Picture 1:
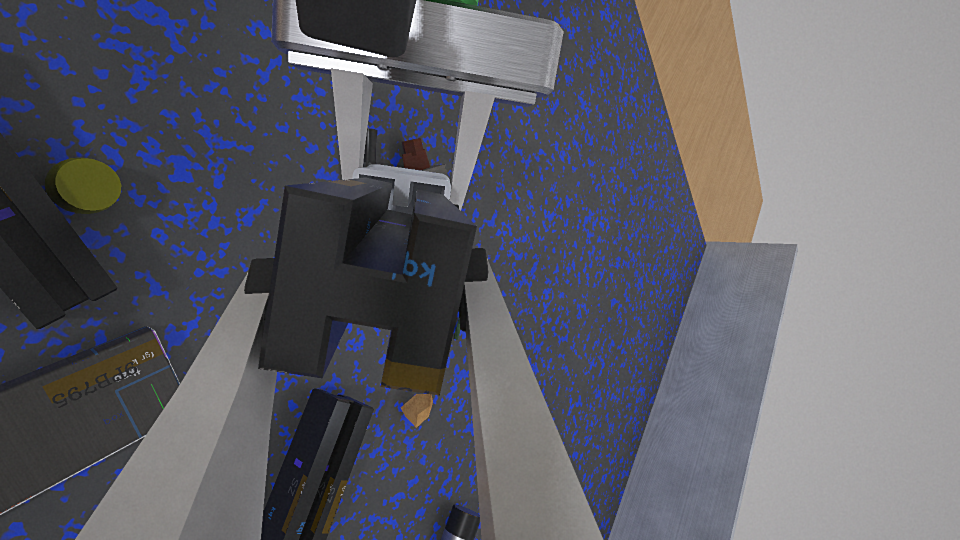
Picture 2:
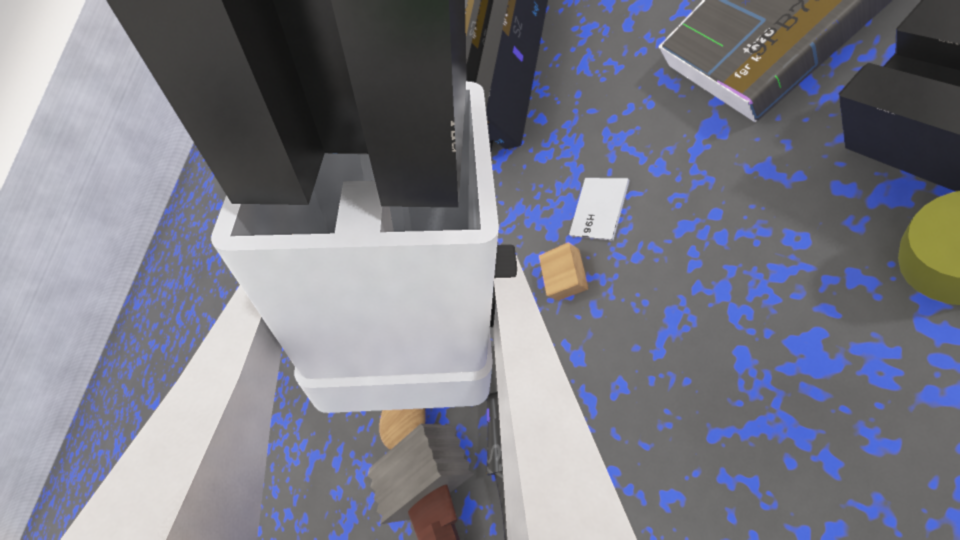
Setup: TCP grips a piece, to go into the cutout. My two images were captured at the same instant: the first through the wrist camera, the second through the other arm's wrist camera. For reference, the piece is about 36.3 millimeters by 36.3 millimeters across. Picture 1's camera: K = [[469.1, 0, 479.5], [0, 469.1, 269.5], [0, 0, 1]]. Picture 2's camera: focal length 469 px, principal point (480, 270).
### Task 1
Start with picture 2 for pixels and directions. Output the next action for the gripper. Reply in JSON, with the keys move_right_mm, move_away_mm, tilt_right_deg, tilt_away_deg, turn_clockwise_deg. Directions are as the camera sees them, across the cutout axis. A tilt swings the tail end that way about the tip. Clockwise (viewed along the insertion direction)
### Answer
{"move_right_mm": 0.0, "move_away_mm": -0.2, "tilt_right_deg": 2, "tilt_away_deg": 1, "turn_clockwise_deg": -4}

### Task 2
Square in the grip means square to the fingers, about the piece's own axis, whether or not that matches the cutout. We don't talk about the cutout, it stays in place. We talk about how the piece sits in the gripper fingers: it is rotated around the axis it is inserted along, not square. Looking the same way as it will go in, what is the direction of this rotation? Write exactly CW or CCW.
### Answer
CW

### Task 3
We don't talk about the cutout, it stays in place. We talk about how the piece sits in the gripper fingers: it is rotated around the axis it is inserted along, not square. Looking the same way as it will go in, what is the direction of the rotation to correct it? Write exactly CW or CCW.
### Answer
CCW

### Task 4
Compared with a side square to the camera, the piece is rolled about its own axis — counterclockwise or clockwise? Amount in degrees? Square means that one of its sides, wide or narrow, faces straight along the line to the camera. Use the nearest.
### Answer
18 deg clockwise
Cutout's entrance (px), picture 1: (398, 222)
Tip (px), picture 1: (397, 223)
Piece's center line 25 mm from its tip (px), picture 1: (395, 230)
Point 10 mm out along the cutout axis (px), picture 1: (396, 225)
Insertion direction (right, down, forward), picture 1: [-0.10, -0.22, 0.97]
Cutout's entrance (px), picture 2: (367, 151)
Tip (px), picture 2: (364, 137)
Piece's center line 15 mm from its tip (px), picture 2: (346, 60)
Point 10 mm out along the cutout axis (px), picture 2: (358, 105)
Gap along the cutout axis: 3.2 mm
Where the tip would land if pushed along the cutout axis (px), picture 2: (367, 151)
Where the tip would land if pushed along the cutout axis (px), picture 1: (398, 222)
